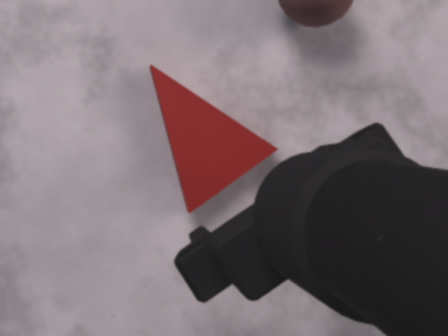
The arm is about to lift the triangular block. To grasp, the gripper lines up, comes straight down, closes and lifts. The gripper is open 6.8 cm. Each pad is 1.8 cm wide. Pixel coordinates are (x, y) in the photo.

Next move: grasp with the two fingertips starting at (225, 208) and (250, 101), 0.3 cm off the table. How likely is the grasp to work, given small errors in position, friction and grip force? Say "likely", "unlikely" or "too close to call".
too close to call
